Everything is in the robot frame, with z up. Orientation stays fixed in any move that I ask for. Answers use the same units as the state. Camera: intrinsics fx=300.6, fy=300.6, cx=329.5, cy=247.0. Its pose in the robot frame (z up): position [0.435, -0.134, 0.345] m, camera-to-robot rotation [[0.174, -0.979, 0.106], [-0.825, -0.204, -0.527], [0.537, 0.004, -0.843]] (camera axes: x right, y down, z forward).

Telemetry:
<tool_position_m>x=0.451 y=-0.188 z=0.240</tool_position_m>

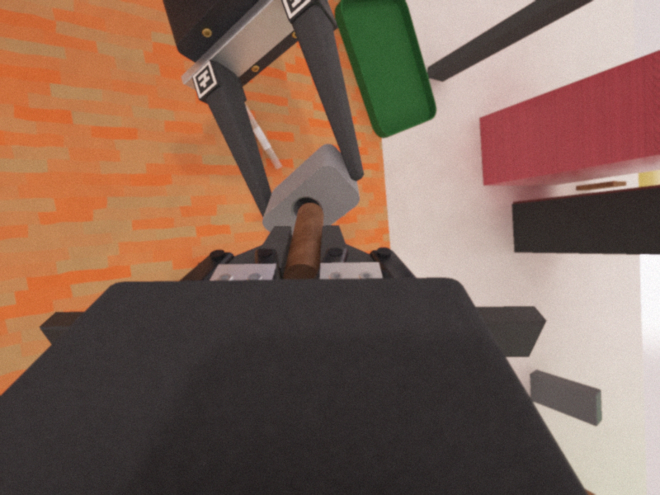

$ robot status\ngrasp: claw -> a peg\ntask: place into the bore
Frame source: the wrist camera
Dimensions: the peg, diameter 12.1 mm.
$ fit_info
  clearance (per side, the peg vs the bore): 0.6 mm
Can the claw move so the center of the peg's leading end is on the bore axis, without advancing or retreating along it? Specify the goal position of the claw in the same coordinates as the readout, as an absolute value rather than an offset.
x=0.449 y=-0.187 z=0.238
